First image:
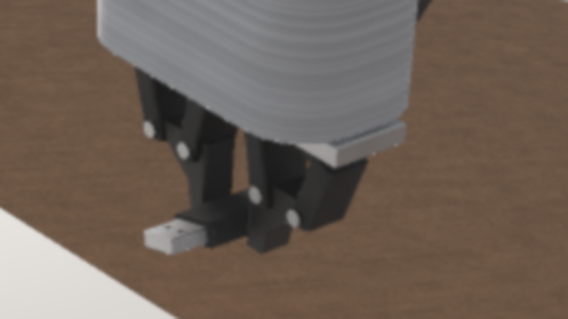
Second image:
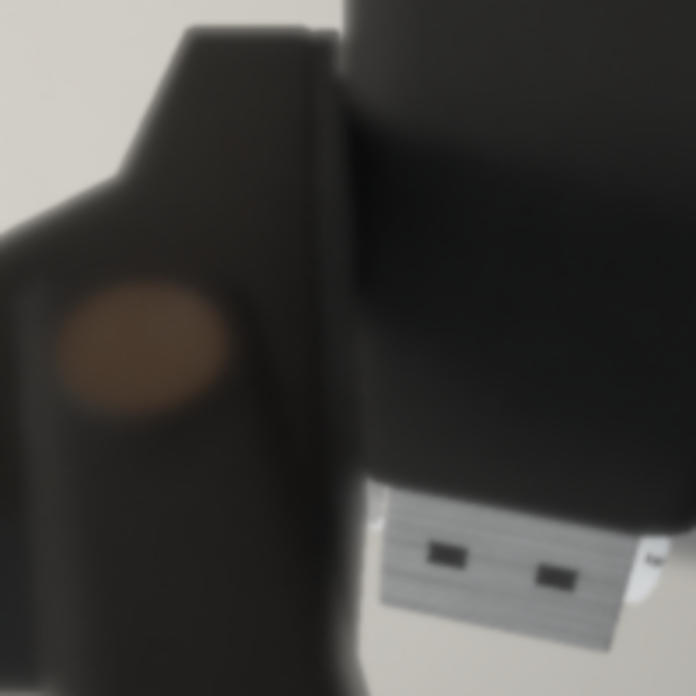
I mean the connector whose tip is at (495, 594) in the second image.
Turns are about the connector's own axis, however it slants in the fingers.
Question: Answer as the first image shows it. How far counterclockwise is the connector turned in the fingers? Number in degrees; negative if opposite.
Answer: 14
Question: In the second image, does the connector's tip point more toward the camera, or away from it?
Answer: Away
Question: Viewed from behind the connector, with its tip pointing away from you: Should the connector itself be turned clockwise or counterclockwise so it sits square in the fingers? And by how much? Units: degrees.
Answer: Counterclockwise, 14°
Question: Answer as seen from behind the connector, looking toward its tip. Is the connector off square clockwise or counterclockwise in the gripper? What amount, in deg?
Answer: Clockwise, 14°
